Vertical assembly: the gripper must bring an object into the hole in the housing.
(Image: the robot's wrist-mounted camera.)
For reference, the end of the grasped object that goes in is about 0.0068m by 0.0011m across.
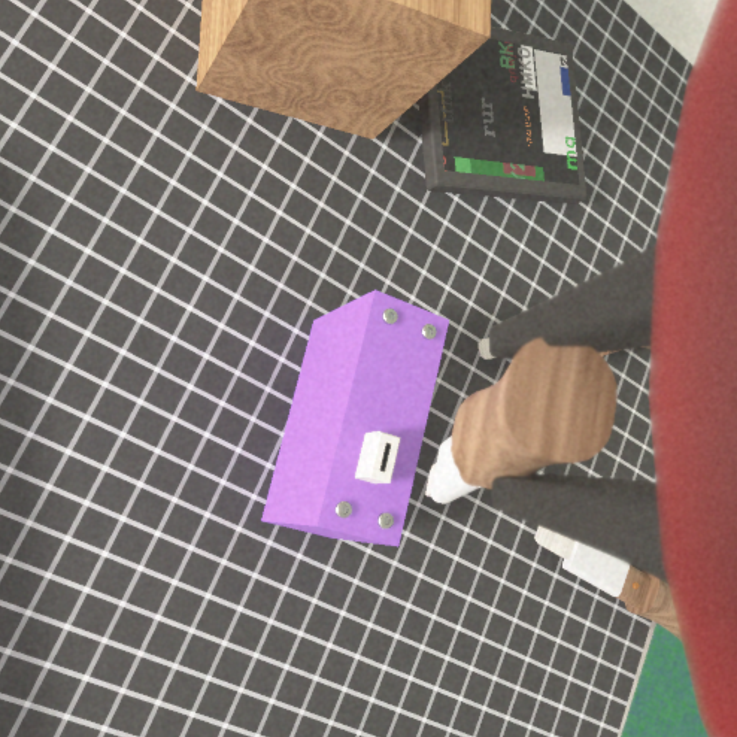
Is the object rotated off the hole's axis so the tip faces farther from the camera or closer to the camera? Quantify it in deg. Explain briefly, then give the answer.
Tip at [429, 482]
50 mm back along its center line: [494, 441]
If it were straight, that would be at [573, 479]
The difference has a component of 67.7 px closer to the camera
At about 4.85 px/mm, that's 67.7 / 4.85 = 14.0 mm
Its back end leans asin(14.0 / 50) = 16° that way, so its tip points farther from the camera
Final answer: farther, 16°
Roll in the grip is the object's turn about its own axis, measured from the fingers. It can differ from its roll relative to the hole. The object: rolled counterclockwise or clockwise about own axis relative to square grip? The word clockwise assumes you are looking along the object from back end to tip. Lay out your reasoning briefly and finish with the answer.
Across its tip, its midline runs from [427, 492] to [431, 472]
Square in the fingers, that would run from [430, 492] to [429, 472]
So it's rolled about 15° clockwise
Final answer: clockwise
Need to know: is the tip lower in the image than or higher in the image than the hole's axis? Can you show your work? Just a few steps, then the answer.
Tip at [429, 482], hole at [385, 457]
Gap along the axis ≈ 20.5 mm
Pushed straight in, it lands at [388, 483]
Its miss has a component of 26.3 px down in the image
Scale that way ≈ 4.11 px/mm
Offset = 26.3 / 4.11 = 6.4 mm
Final answer: lower
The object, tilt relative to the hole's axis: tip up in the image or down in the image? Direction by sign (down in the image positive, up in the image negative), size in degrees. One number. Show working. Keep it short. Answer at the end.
Tip at [429, 482]
50 mm back along its center line: [494, 441]
If it were straight, that would be at [573, 479]
The difference has a component of 42.2 px up in the image
At about 6.01 px/mm, that's 42.2 / 6.01 = 7.0 mm
Its back end leans asin(7.0 / 50) = 8° that way, so its tip points down in the image
Final answer: 8
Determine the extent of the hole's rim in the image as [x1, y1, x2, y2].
[379, 442, 391, 472]
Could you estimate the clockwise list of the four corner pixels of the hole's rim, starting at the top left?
[386, 442], [391, 443], [385, 472], [379, 470]
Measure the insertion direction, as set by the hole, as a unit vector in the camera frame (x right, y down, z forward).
[-0.49, 0.08, 0.87]
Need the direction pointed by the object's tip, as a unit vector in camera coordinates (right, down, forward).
[-0.22, 0.22, 0.95]
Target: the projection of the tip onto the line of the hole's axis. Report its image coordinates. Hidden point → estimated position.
[426, 453]
